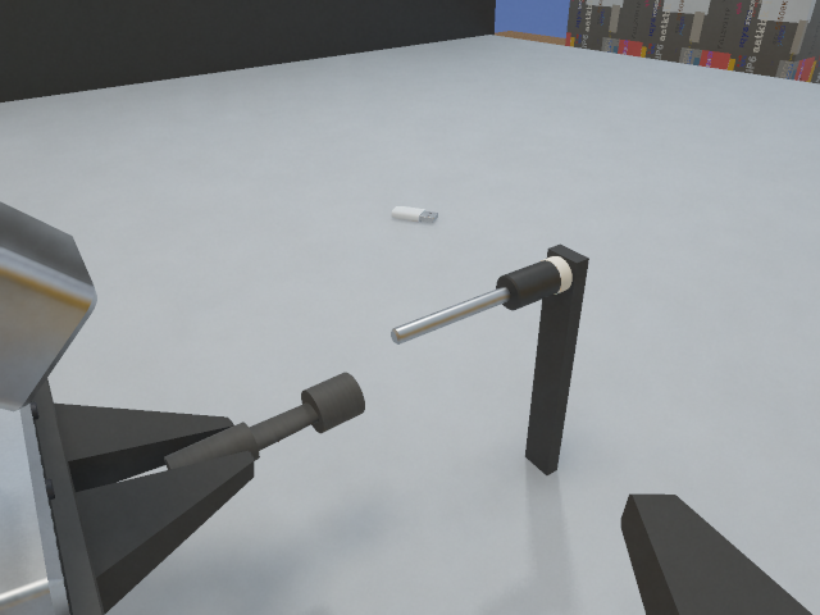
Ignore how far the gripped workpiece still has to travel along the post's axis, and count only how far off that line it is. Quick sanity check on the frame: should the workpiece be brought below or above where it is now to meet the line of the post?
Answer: Above
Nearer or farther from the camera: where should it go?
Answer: nearer
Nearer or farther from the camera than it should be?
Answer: farther
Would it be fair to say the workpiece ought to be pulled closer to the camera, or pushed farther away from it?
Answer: pulled
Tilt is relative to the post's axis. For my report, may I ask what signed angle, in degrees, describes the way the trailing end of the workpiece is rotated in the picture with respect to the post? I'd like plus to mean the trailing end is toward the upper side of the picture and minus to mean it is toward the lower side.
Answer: -2°
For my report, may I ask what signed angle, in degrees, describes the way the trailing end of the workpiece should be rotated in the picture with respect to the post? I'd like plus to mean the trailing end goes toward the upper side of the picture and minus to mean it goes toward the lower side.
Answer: +2°
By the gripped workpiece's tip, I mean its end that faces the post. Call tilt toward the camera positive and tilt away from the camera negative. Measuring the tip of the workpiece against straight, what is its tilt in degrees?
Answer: -2°
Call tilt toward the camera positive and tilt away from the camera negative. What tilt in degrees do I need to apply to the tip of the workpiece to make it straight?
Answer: +2°
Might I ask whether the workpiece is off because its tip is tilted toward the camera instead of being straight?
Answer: No
